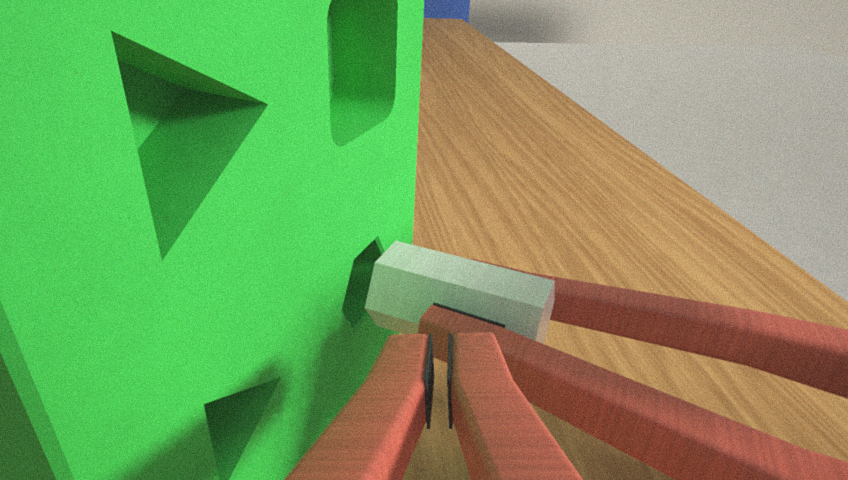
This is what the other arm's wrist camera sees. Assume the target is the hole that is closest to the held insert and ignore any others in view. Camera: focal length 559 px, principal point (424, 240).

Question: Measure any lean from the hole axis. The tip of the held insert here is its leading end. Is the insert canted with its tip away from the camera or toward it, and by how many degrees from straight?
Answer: Tip away from the camera, 1.8°
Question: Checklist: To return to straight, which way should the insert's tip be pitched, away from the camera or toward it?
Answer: The tip should be pitched 1.8° toward the camera.
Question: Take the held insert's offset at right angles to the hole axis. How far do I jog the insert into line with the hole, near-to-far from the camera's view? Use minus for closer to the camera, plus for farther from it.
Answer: +1.5 mm
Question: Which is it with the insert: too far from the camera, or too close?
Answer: Too close to the camera, 1.5 mm.
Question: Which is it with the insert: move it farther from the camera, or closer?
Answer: Move it farther from the camera, 1.5 mm.
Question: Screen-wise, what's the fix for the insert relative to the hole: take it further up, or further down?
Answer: Take it further down on the screen.
